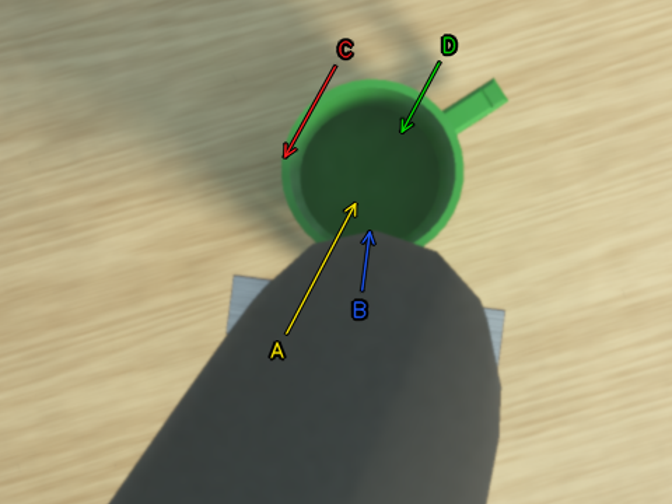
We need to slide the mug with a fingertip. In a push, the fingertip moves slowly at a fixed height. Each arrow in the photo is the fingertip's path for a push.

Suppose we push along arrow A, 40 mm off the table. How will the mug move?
It slides along with almost no turn.
